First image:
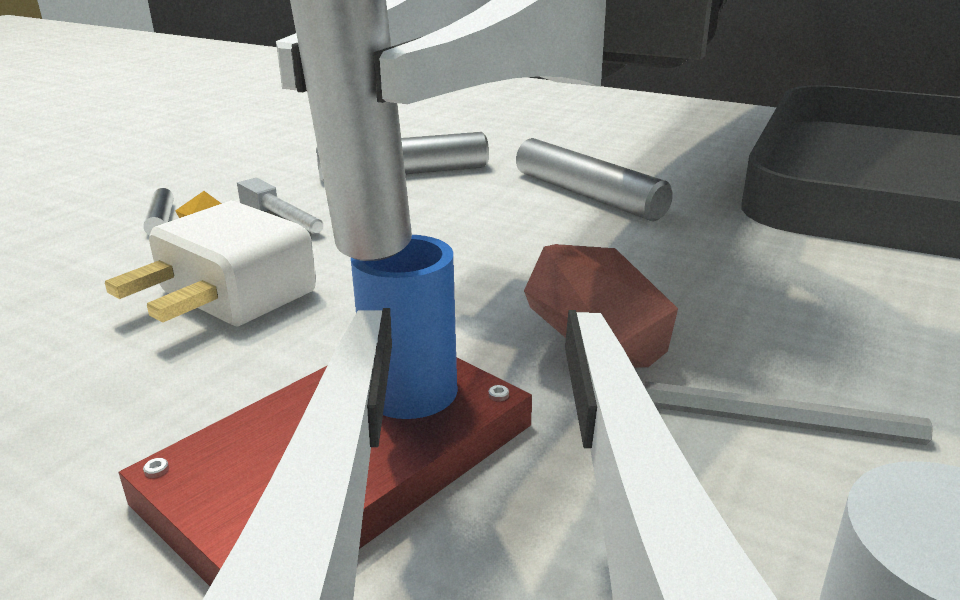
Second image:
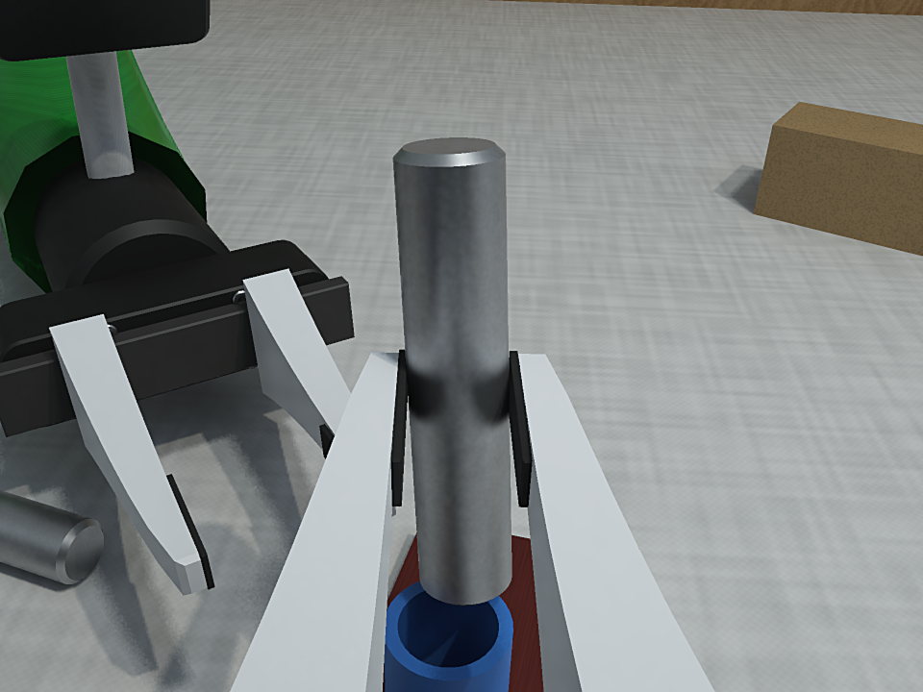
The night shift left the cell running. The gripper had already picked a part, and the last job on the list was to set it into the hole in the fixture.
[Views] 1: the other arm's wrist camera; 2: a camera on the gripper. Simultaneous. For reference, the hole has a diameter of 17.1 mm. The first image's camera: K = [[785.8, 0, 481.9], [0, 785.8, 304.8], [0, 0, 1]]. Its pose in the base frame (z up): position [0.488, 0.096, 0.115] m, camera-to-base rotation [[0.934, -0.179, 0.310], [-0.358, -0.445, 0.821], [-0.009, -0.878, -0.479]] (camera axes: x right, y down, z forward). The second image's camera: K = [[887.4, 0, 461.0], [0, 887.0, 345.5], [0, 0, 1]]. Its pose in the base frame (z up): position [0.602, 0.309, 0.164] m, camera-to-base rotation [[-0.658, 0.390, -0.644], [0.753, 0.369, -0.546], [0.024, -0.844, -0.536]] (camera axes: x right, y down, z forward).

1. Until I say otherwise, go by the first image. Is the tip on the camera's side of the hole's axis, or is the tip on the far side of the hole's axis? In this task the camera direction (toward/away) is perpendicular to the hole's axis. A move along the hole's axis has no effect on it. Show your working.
The first image: tip at (374, 242), hole at (402, 254)
The second image: tip at (466, 581), hole at (448, 625)
Let g be the gap along the axis, d the offset away from the first image's camera, and s the offset to the right in the first image
s ≈ -5.6 mm
In the first image it looks 2.8 mm out along the axis: 0.91 g + 0.42 d + 0.01 s = 2.8
In the second image it looks 7.2 mm out along the axis: 0.64 g - 0.62 d - 0.45 s = 7.2
Solving: g = 4.5 mm, d = -2.9 mm
Answer: Camera's side
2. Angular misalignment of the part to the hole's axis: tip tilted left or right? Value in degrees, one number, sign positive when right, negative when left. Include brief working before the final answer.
Tip at (374, 242)
30 mm back along its center line: (354, 106)
If it were straight, that would be at (362, 96)
The difference has a component of 8.3 px left
At about 5.47 px/mm, that's 8.3 / 5.47 = 1.5 mm
Its rear end leans asin(1.5 / 30) = 3° that way, so its tip points right
Answer: +3
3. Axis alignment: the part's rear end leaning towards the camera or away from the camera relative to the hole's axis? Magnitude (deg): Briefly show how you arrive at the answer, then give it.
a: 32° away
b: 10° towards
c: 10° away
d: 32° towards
If it were straight, the part would be seen about 66° from end-on
It's seen about 56° from end-on
Its rear end leans 66 - 56 = 10° towards the camera, so its tip points away from the camera
Answer: b
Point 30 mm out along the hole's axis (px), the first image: (393, 114)
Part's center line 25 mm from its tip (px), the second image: (460, 452)
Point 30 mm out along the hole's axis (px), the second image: (451, 489)
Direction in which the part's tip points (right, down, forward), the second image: [0.03, 0.92, 0.39]
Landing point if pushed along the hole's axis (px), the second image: (465, 599)
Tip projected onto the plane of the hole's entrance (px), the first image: (375, 262)
